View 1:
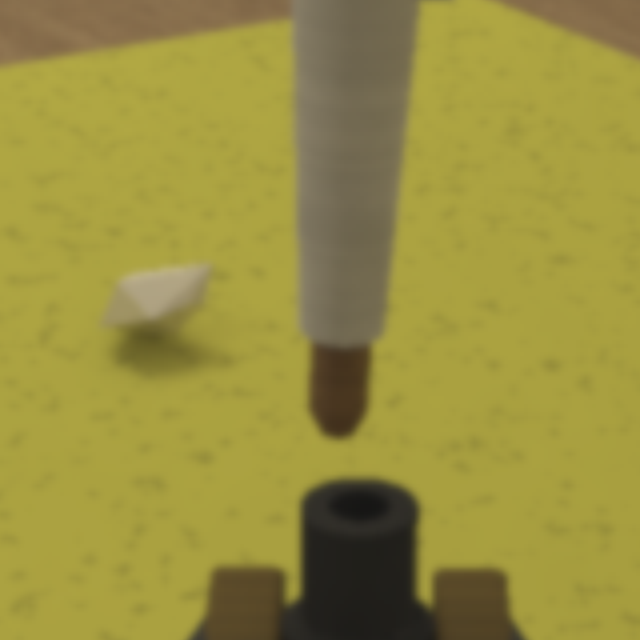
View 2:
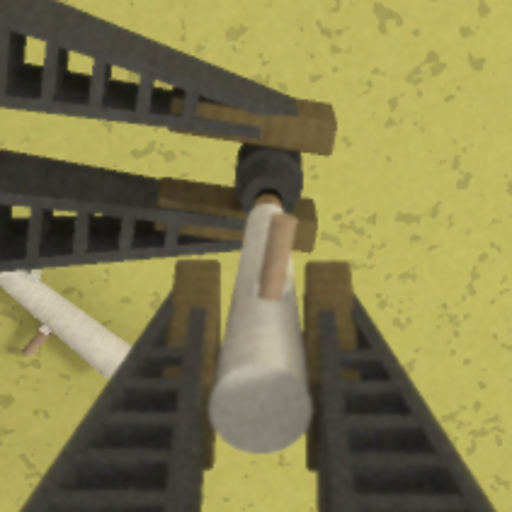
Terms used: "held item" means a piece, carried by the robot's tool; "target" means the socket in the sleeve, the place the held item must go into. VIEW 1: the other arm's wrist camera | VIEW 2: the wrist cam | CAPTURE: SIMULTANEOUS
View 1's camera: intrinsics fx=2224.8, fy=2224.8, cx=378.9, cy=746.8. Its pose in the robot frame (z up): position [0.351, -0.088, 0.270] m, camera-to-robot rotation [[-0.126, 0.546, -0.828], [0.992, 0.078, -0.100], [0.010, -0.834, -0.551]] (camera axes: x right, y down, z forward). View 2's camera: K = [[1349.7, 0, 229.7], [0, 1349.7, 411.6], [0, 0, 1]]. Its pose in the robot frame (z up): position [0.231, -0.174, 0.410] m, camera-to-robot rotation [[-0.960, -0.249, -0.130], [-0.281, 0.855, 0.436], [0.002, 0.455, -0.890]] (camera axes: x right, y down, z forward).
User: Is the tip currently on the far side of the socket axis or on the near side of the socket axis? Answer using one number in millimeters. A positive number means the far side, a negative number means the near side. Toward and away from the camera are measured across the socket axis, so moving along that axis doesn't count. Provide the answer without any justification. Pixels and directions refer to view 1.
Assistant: 0

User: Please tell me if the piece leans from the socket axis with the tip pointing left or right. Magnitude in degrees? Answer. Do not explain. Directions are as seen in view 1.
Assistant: 2 degrees left

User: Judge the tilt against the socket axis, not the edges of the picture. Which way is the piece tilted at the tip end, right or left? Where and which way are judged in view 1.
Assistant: Left
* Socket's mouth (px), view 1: [359, 505]
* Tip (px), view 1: [337, 430]
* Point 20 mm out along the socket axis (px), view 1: [361, 250]
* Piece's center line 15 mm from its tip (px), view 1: [346, 233]
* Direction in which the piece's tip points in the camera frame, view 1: [-0.05, 0.81, 0.58]
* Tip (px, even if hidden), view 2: [267, 203]
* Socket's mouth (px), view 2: [268, 201]
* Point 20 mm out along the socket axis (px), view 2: [267, 242]
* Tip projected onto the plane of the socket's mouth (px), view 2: [268, 191]
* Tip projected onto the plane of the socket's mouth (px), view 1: [337, 507]
